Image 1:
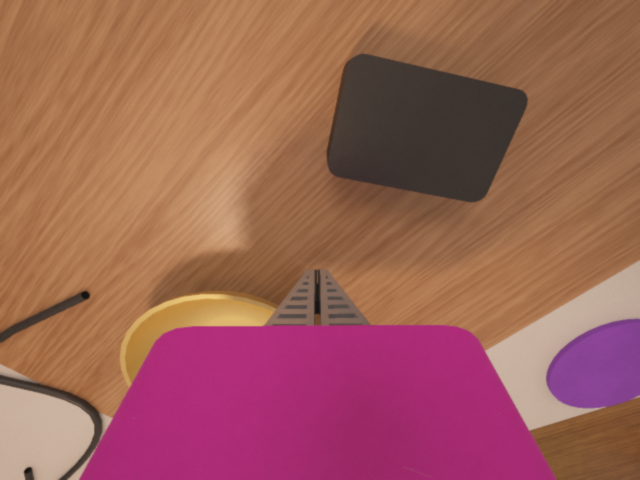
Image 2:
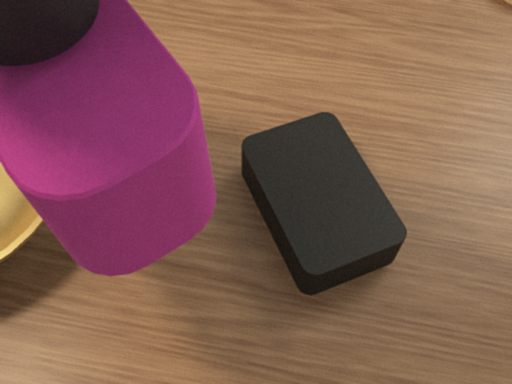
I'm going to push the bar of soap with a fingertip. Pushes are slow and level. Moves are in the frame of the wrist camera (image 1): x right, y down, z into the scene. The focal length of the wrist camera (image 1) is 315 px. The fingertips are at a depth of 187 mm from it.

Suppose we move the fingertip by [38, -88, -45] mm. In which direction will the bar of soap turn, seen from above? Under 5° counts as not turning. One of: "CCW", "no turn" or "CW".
CW

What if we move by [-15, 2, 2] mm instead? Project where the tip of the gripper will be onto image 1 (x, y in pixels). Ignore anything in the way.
[291, 278]

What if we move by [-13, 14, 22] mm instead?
[297, 293]

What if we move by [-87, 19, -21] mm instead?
[151, 317]

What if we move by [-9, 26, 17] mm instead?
[303, 313]

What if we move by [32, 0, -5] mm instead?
[372, 277]
